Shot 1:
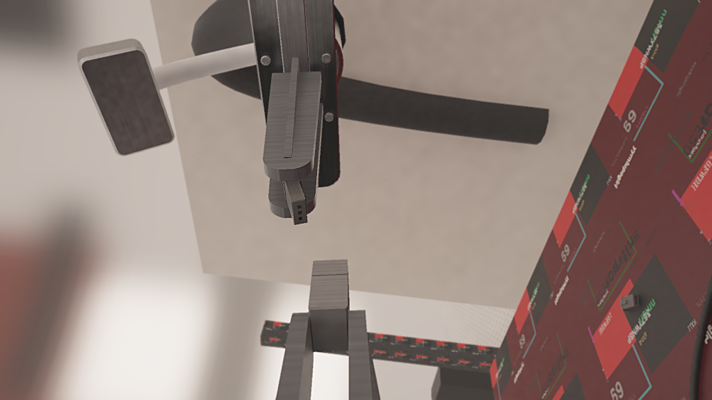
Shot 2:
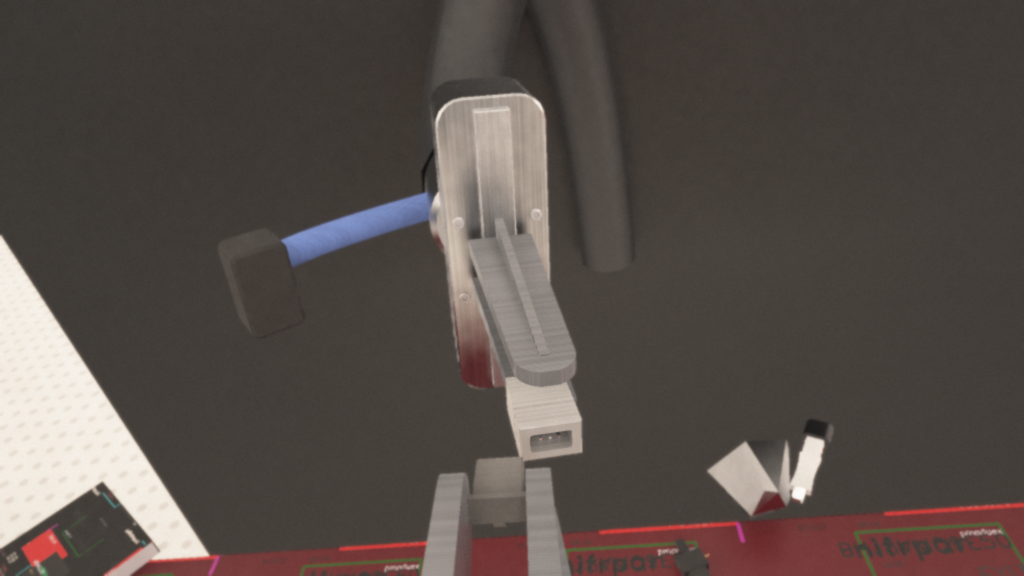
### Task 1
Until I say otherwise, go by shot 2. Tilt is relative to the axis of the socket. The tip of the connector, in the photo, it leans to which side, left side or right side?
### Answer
right
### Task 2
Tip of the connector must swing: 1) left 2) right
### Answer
1
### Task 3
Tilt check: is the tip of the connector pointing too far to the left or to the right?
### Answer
right
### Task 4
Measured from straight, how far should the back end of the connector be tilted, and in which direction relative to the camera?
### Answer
16°, away from the camera
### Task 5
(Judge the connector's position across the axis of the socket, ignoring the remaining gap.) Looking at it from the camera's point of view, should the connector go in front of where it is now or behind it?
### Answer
behind
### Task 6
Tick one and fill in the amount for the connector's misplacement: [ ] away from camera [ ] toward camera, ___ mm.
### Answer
Toward camera, 13.3 mm
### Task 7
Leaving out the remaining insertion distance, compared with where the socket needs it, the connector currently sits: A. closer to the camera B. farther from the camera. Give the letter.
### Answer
A
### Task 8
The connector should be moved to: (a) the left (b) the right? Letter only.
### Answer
b
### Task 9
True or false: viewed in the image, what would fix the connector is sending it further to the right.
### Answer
True
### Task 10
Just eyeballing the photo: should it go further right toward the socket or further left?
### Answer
It should go further right.
